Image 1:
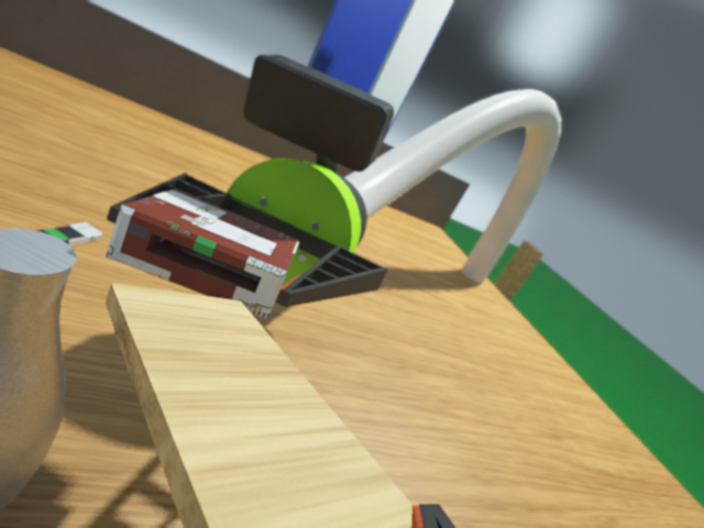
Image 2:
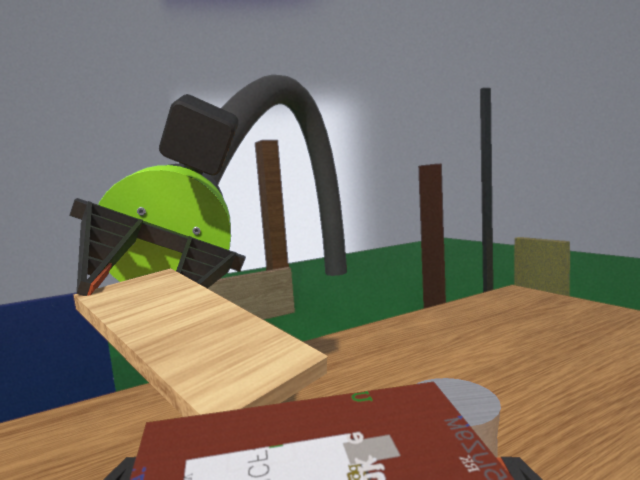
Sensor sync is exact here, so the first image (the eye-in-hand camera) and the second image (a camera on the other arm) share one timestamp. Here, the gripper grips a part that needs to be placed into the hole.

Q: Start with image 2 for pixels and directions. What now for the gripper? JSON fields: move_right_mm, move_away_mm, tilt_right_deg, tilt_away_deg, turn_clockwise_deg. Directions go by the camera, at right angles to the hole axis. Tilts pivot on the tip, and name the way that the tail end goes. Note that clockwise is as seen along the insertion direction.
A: {"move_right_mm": 1.2, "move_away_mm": -6.6, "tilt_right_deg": 33, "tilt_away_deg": 8, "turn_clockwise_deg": 0}
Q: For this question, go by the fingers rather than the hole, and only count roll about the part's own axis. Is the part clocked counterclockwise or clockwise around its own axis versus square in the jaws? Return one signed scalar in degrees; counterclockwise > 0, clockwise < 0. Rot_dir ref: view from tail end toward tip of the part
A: -28
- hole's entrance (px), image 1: [204, 264]
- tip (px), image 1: [178, 301]
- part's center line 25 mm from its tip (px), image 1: [204, 343]
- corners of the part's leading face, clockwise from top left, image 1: [111, 282], [240, 301], [233, 317], [104, 302]
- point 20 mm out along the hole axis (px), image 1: [185, 281]
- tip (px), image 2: [277, 396]
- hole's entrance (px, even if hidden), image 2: [289, 429]
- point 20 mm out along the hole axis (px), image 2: [278, 376]
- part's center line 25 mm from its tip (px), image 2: [224, 357]
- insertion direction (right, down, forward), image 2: [0.22, 0.26, -0.94]
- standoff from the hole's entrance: 21 mm
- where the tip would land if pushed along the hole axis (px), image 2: [288, 455]
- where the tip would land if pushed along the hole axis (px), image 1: [199, 281]
